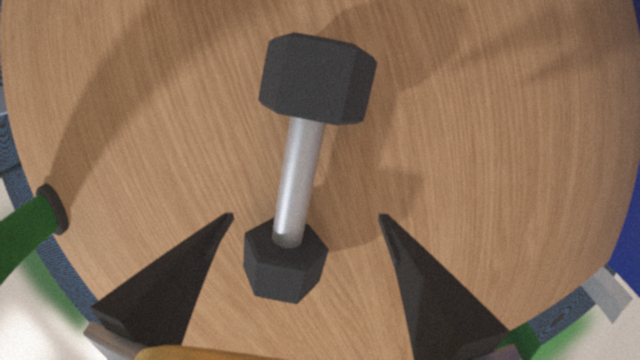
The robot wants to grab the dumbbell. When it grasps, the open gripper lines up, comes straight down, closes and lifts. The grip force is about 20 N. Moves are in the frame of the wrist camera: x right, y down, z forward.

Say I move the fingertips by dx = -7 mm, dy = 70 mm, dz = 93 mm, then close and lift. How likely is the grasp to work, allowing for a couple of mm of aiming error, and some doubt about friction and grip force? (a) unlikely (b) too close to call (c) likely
a

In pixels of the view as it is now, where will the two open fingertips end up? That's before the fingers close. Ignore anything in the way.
(265, 275) and (343, 276)

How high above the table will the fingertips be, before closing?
30 mm

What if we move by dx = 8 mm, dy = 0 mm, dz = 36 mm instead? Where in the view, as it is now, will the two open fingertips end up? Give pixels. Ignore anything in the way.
(265, 207) and (377, 208)

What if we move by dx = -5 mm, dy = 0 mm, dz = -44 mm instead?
(178, 232) and (394, 238)

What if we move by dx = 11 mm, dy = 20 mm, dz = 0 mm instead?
(257, 254) and (398, 254)

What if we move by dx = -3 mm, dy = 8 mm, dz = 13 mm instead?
(237, 225) and (366, 226)

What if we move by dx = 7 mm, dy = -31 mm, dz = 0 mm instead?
(246, 153) and (391, 152)

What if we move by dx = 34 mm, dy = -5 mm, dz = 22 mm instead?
(303, 203) and (422, 202)

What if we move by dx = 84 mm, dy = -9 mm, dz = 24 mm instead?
(389, 194) and (486, 192)

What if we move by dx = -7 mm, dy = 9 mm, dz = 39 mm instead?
(245, 221) and (353, 222)
